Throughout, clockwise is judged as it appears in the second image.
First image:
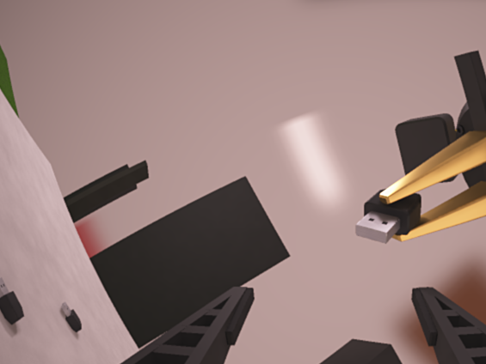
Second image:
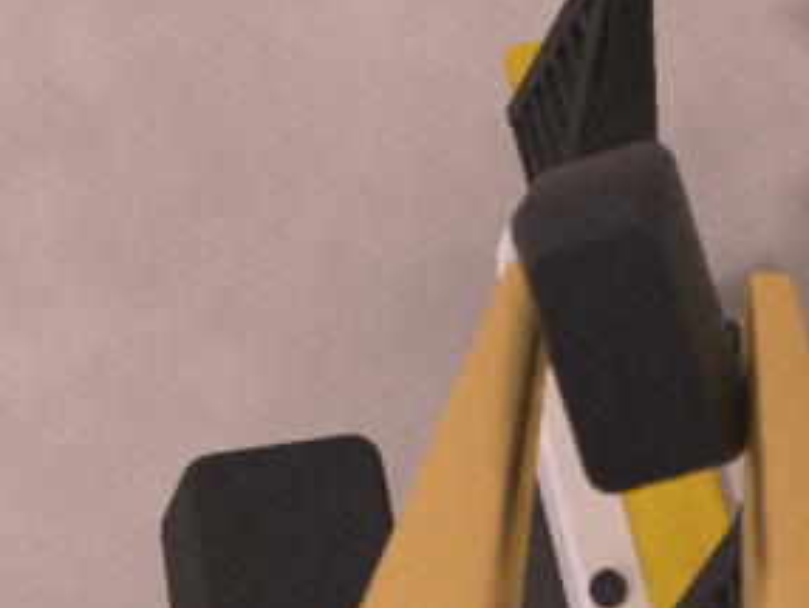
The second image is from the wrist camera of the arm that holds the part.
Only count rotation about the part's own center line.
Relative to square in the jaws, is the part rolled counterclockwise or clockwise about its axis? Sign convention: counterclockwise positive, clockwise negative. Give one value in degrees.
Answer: 20
